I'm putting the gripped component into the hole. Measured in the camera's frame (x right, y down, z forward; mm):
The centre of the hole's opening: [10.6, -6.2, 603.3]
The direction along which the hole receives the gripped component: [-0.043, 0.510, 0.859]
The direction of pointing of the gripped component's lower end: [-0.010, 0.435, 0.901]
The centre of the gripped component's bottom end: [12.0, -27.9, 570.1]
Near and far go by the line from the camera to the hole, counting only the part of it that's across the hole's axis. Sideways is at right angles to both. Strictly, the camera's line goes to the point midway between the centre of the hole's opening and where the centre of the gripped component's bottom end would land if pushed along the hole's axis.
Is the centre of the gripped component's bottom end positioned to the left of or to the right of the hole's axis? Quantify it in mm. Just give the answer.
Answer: left, 0.5 mm
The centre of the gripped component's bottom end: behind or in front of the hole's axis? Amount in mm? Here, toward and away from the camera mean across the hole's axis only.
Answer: behind, 1.6 mm
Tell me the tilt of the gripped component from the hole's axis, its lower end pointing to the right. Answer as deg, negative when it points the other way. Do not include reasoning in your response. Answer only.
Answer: 1
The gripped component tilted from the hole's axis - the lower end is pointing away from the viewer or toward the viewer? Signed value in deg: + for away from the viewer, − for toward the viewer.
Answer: 5
